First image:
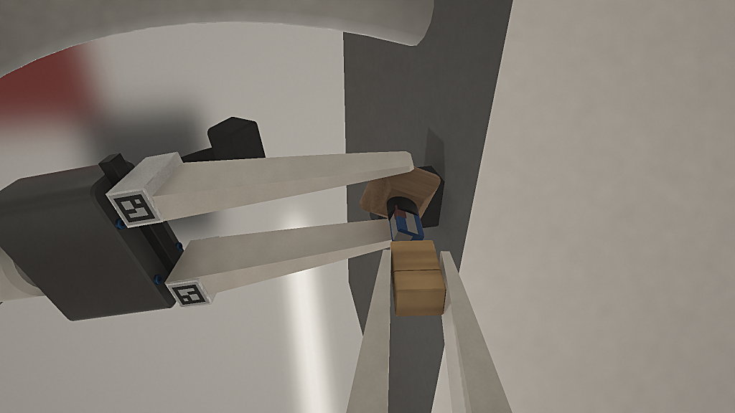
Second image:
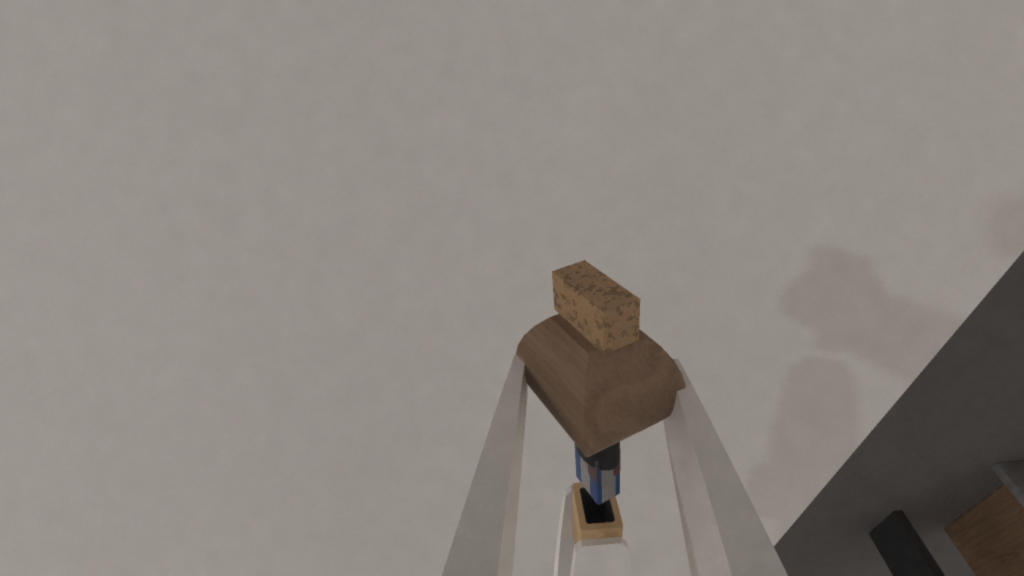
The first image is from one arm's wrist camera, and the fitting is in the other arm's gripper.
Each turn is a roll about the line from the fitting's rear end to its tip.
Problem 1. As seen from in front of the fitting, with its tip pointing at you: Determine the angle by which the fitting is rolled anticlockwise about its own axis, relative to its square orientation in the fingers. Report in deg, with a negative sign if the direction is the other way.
-32
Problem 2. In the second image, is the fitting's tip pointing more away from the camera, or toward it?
Away
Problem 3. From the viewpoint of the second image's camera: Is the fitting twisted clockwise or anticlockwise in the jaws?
Anticlockwise
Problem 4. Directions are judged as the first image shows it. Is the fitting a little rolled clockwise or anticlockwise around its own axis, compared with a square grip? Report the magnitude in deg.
Clockwise, 32°
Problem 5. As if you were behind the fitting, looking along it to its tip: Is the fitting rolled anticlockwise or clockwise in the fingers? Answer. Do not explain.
Anticlockwise
